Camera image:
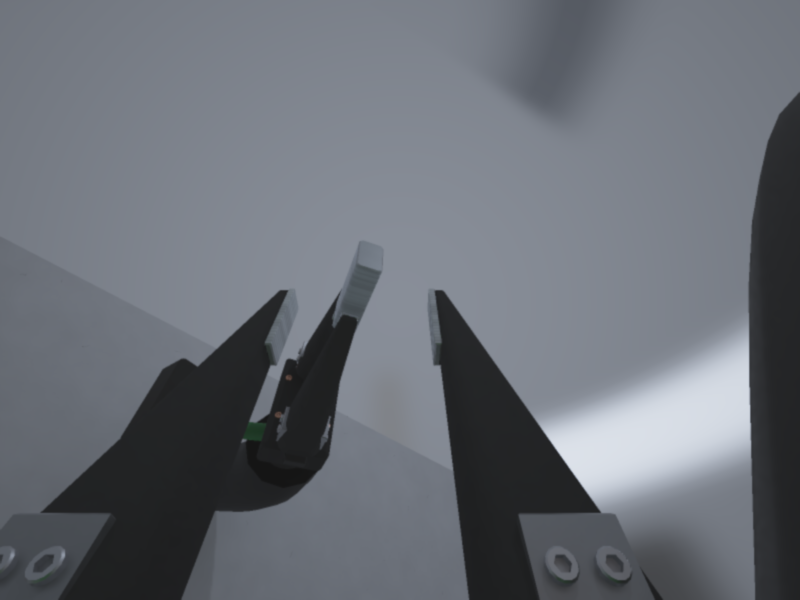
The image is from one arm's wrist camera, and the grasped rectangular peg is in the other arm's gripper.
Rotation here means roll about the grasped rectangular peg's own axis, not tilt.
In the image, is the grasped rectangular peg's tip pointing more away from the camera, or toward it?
Toward
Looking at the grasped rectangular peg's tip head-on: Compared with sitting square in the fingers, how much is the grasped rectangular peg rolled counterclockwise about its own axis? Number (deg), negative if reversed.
0
